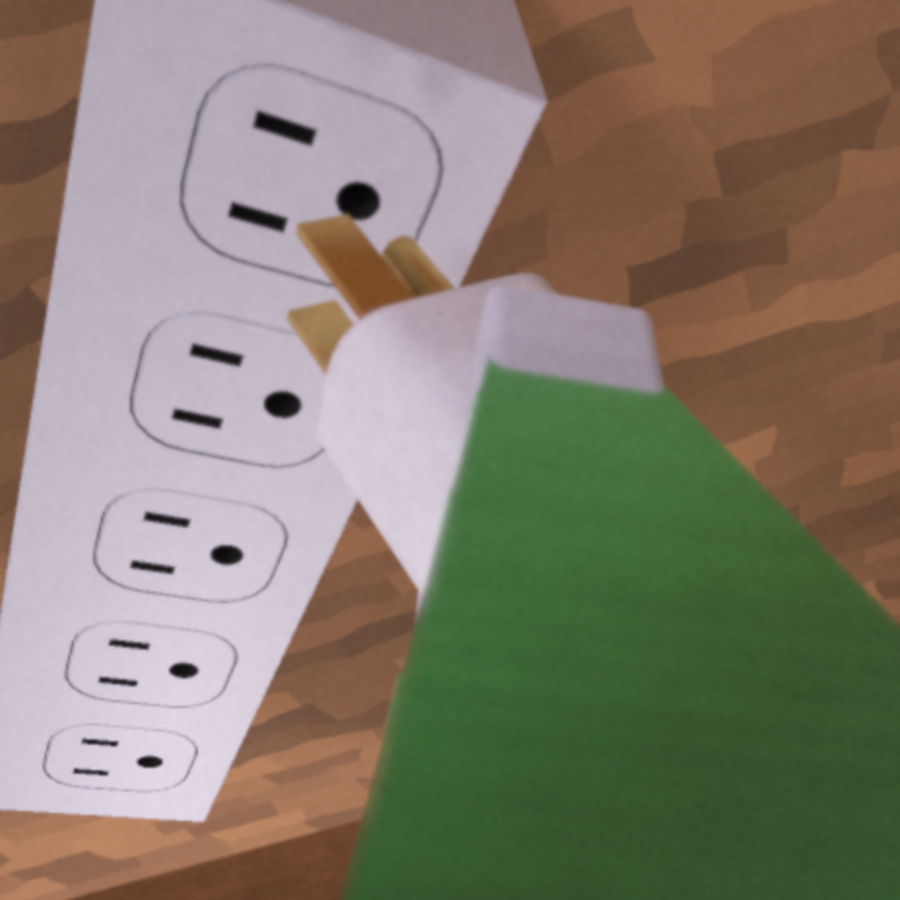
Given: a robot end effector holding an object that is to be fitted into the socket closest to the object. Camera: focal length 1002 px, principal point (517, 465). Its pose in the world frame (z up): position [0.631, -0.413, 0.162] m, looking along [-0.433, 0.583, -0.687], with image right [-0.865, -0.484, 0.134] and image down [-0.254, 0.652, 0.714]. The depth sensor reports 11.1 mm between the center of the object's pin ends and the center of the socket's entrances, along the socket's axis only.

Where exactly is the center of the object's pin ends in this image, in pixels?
(354, 258)
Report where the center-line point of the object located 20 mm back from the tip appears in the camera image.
(441, 371)
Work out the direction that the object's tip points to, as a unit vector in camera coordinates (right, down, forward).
[-0.55, -0.71, 0.43]
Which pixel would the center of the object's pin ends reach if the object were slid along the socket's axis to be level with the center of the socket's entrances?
(352, 207)
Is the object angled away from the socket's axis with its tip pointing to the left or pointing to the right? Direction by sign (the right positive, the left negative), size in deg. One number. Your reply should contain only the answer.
-27
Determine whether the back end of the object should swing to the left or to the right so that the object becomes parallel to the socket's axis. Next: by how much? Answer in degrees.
Left, 27°
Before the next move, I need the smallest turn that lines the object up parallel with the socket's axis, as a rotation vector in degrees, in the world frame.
[-3, 28, 0]
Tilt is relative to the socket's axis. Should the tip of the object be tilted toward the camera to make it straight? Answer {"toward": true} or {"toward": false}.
{"toward": false}
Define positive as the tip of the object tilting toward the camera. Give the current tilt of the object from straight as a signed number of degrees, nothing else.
8
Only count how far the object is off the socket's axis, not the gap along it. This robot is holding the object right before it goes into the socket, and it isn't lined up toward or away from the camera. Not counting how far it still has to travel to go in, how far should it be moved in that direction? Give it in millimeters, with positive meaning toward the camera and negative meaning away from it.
+3 mm
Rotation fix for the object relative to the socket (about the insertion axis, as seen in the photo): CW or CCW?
CW
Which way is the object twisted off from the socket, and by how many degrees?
Counterclockwise, 12°
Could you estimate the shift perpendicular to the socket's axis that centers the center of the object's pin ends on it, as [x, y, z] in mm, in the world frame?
[5.5, -0.6, 0.0]
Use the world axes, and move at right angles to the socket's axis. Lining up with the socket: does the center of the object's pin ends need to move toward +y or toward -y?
-y
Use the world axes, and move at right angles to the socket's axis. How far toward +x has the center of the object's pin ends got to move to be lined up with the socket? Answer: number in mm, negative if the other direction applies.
+6
